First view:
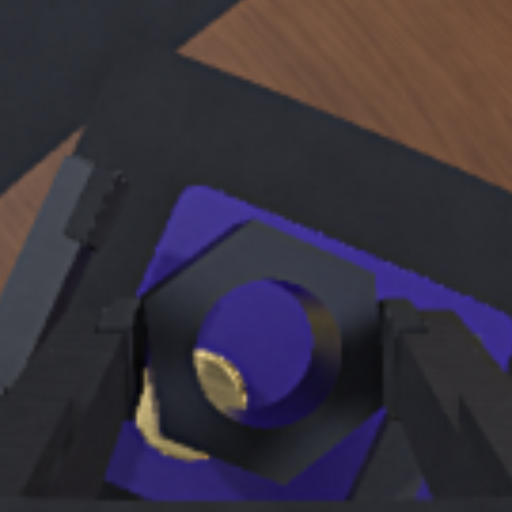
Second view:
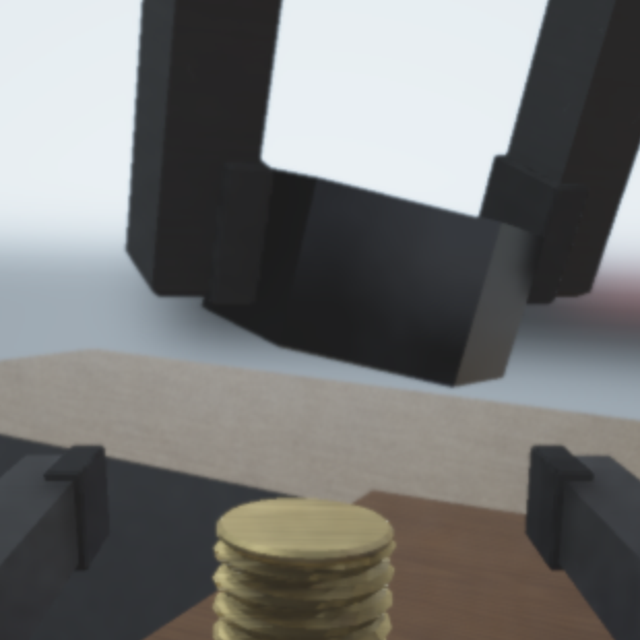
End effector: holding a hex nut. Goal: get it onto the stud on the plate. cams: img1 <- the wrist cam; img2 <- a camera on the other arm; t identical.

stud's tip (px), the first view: [188, 405]
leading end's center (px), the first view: [248, 343]
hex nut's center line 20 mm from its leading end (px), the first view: [269, 353]
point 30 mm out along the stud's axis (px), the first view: [176, 413]
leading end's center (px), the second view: [354, 344]
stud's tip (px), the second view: [305, 522]
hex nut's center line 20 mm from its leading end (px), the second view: [390, 201]
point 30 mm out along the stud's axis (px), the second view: [313, 288]
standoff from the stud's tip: 21.4 mm
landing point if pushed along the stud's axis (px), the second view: [347, 488]
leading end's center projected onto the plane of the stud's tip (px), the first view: [248, 345]
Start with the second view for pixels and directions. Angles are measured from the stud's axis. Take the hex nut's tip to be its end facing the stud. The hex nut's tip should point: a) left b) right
b
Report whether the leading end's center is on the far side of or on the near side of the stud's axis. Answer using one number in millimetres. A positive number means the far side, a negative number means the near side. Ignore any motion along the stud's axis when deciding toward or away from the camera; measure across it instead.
16.8
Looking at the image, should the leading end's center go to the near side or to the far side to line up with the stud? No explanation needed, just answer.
near side
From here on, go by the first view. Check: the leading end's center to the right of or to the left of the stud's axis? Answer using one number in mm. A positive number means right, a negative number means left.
12.6
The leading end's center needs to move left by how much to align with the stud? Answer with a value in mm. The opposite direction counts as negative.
12.6
